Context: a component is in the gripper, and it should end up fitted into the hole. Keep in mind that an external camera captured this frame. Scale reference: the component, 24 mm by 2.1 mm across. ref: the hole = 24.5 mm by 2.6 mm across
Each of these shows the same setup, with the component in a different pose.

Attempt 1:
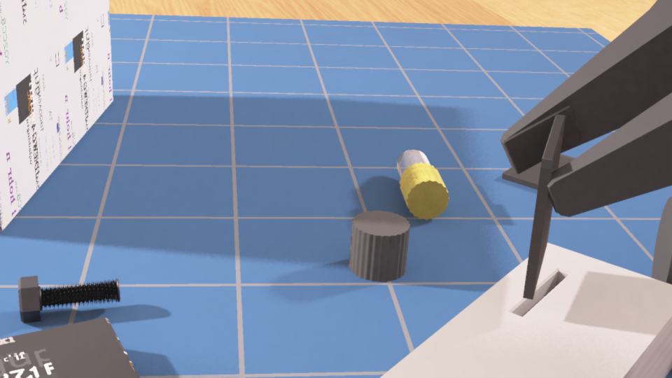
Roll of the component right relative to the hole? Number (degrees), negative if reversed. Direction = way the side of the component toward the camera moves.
17.9
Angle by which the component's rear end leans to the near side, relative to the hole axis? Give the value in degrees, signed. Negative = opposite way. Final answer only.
3.4
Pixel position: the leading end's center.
(535, 270)

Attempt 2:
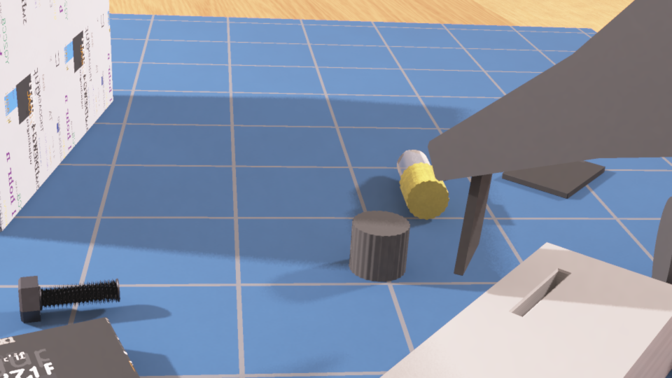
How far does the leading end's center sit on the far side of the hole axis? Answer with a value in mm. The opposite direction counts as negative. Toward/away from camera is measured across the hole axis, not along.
6.1
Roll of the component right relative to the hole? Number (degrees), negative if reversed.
18.6
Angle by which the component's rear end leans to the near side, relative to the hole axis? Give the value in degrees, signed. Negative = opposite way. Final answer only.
-8.4
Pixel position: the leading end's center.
(466, 258)

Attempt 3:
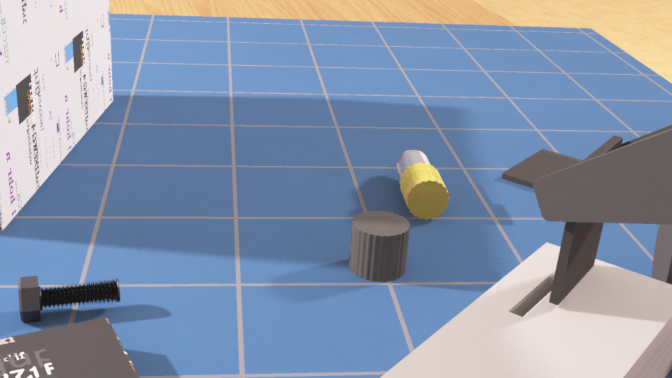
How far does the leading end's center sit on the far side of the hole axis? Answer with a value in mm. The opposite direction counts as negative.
5.4
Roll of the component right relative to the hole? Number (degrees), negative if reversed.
3.5
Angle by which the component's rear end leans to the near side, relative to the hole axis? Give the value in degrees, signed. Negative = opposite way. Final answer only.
-1.3
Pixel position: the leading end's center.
(572, 283)

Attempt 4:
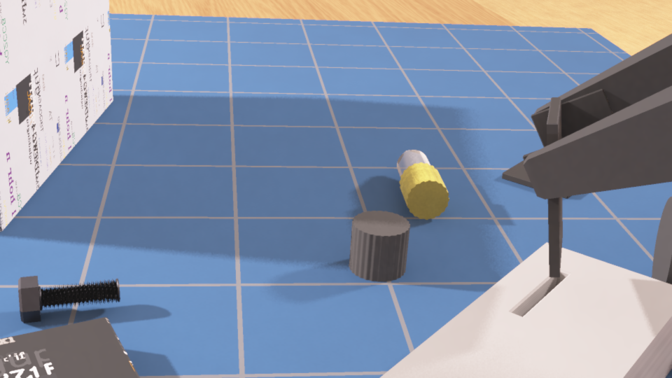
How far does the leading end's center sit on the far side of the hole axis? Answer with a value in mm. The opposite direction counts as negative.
-1.0
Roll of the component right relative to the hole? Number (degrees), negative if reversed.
21.7
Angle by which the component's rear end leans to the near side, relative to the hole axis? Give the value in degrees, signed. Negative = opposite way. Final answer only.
-4.3
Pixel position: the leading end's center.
(556, 255)

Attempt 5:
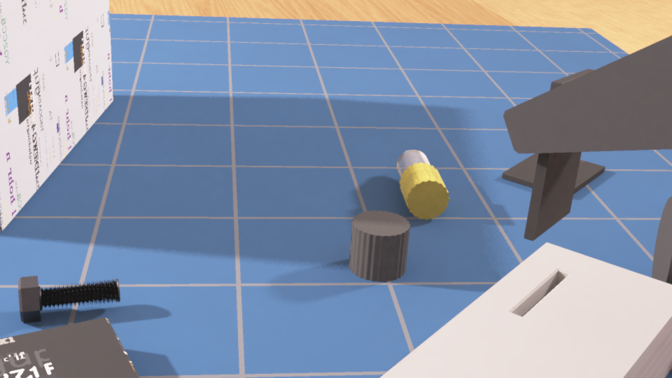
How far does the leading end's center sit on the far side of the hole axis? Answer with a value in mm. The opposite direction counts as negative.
-2.2
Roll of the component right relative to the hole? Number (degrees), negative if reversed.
4.7
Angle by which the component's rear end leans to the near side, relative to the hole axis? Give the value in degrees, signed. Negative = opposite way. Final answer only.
-6.6
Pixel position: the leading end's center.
(547, 225)

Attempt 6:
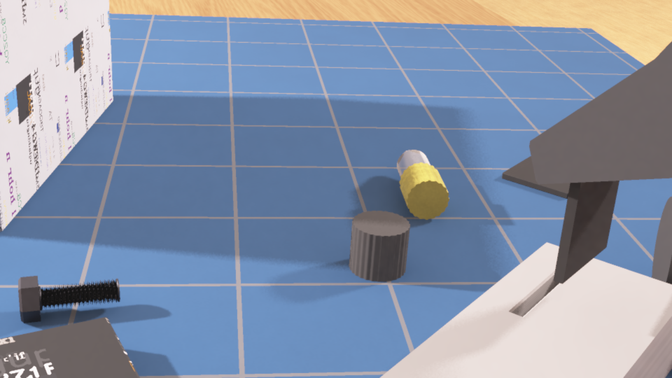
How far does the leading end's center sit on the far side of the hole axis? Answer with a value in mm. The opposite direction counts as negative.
-1.6
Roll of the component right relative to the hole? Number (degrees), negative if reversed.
-0.3
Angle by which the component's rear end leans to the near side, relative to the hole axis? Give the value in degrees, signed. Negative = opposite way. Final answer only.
-2.5
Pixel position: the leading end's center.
(580, 264)

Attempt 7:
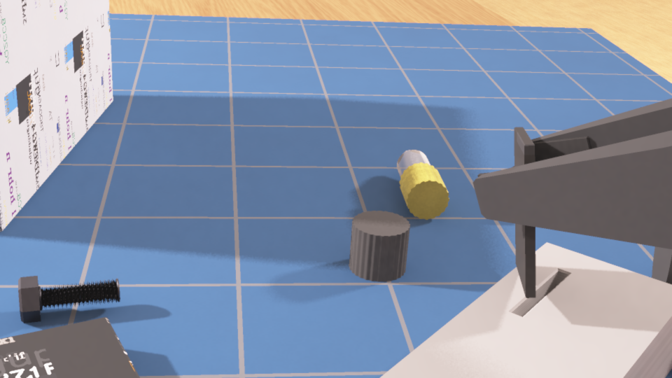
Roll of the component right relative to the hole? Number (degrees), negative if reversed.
30.2
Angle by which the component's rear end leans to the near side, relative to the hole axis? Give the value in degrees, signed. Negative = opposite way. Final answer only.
-9.8
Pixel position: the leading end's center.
(525, 280)
